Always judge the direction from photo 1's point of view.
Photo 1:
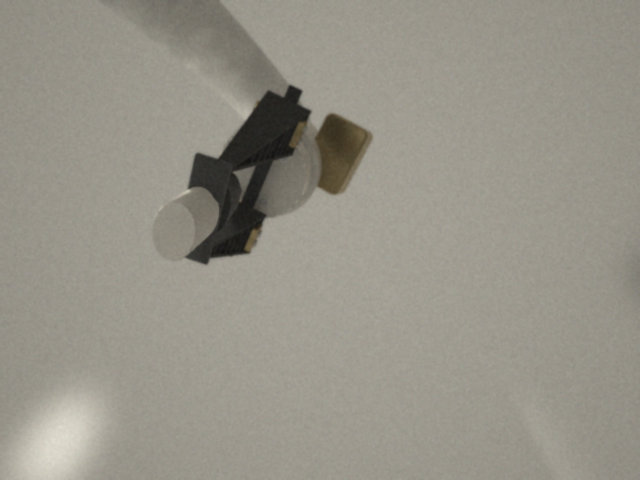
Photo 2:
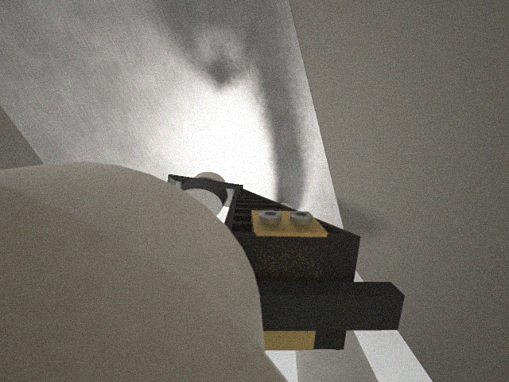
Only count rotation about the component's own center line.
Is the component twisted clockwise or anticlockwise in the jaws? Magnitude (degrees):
Anticlockwise, 7°
